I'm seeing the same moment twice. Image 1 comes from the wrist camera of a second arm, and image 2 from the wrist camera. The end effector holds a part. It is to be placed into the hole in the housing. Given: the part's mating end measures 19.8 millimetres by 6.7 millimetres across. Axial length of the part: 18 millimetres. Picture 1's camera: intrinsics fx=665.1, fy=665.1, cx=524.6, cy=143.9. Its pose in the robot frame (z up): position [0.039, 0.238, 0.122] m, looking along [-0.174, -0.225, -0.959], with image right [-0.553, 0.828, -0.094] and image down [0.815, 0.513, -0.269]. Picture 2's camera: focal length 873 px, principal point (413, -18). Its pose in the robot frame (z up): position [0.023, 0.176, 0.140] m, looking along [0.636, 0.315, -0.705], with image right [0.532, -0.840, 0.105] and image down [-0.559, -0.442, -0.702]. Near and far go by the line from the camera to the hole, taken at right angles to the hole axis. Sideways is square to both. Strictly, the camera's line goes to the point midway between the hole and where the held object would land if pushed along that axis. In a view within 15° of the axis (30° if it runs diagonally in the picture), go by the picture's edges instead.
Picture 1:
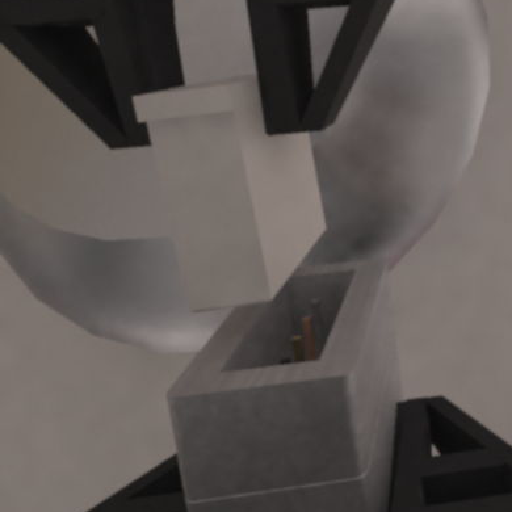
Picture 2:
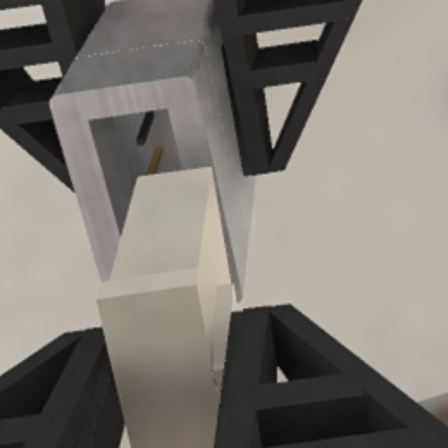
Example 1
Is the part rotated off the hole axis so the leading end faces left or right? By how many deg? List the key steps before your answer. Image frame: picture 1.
Leading end at (268, 266)
10 mm back along its center line: (248, 166)
If it were straight, that would be at (253, 165)
The difference has a component of 5.0 px left
At about 11.46 px/mm, that's 5.0 / 11.46 = 0.4 mm
Its rear end leans asin(0.4 / 10) = 2° that way, so its leading end points right
So: right, 2°
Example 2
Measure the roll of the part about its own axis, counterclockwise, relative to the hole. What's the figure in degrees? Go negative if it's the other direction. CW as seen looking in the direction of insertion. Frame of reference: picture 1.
-3
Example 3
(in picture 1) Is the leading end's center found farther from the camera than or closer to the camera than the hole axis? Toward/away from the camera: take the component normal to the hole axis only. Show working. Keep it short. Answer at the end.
Picture 1: leading end at (268, 266), hole at (299, 312)
Picture 2: leading end at (191, 258), hole at (151, 205)
Let g be the gap along the axis, d the offset away from picture 1's camera, and s the offset to the right in picture 1
s ≈ -2.1 mm
In picture 1 it looks 4.9 mm out along the axis: 0.93 g + 0.35 d + 0.01 s = 4.9
In picture 2 it looks 5.1 mm across the axis (right is positive): 0.67 d - 0.74 s = 5.1
Solving: g = 3.3 mm, d = 5.3 mm
So: farther
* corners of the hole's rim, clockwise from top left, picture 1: (285, 277), (356, 269), (319, 360), (219, 372)
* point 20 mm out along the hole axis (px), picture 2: (106, 357)
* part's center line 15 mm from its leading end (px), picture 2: (174, 374)
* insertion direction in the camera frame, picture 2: [-0.11, -0.34, 0.93]
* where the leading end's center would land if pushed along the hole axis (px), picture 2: (195, 237)
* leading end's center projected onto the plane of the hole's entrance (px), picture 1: (273, 298)
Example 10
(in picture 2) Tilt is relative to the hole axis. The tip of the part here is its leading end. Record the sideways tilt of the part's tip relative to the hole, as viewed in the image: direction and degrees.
Left, 2°
